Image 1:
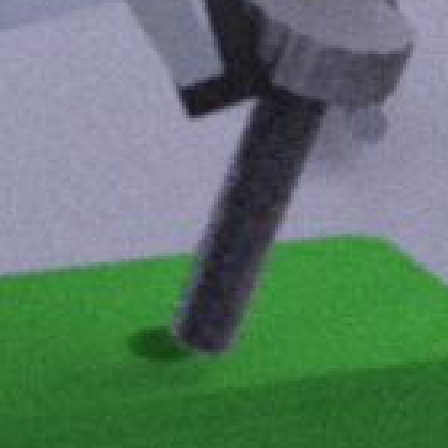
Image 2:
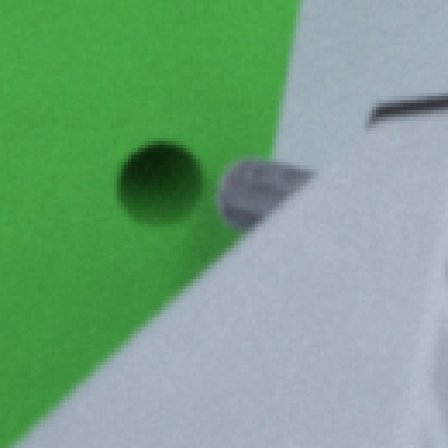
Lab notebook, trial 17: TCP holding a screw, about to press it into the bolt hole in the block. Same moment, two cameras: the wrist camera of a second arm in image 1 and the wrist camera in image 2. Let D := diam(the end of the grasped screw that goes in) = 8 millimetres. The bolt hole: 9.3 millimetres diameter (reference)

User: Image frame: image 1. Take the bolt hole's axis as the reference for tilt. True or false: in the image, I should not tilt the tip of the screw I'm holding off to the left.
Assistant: True
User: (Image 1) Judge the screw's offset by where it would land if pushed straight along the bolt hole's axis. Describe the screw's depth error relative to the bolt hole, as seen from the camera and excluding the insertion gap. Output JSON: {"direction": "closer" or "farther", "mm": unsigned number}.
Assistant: {"direction": "closer", "mm": 7.1}
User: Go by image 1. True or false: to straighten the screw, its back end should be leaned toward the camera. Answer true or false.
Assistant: false
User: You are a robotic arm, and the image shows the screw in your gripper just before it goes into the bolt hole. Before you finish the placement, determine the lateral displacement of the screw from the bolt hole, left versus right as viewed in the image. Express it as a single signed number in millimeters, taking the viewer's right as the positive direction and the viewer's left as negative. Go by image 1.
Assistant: +4.3 mm
